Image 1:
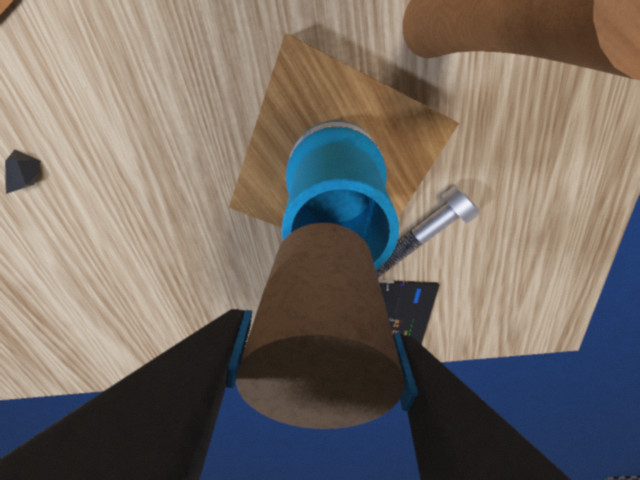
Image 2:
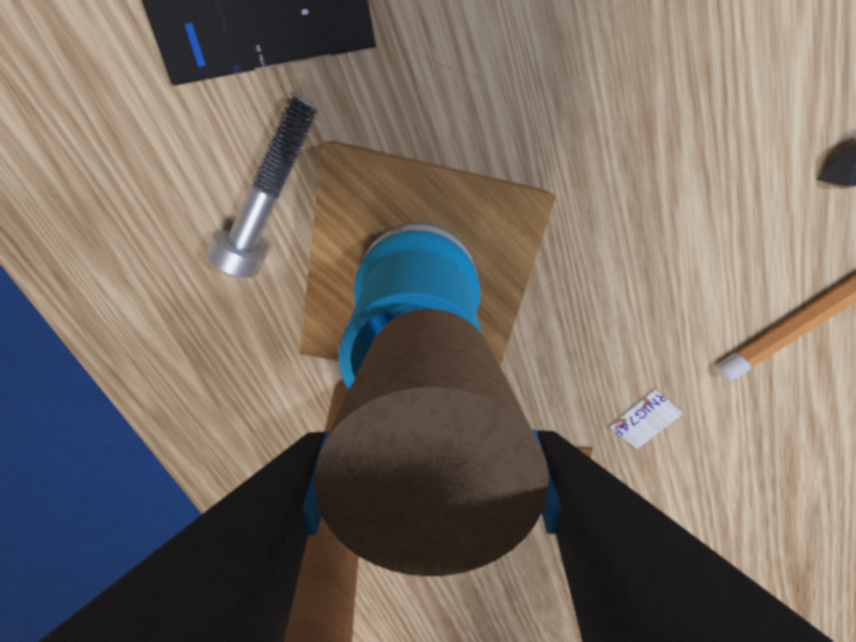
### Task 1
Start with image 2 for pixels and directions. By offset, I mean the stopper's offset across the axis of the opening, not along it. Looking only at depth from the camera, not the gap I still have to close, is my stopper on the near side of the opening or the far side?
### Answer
It's on the near side.
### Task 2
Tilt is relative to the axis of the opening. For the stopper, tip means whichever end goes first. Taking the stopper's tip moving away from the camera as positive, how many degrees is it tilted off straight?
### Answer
4°
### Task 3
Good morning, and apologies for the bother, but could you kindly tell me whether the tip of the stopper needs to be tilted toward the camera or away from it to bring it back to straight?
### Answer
Toward
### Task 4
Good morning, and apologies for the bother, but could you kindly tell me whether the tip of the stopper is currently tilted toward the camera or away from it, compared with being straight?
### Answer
Away
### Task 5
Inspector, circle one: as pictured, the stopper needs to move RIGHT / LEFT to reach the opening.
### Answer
Left
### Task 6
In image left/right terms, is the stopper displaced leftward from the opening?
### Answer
No
